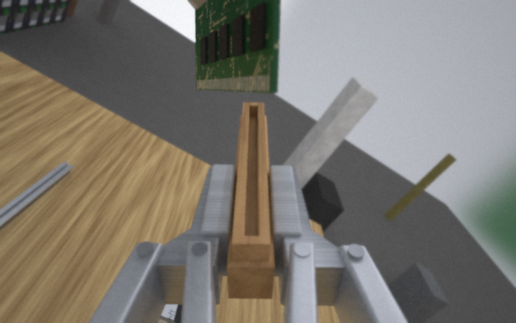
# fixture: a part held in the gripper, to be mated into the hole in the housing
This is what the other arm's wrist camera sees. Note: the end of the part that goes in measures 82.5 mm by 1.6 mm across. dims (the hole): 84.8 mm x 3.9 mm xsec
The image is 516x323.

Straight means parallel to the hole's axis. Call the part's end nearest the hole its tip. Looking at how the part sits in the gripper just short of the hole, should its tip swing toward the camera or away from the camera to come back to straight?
Its tip should swing 22° away from the camera.

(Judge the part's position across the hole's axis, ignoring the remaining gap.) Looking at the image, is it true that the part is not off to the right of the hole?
Yes

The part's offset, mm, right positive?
-10.4 mm

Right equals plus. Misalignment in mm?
-10.4 mm
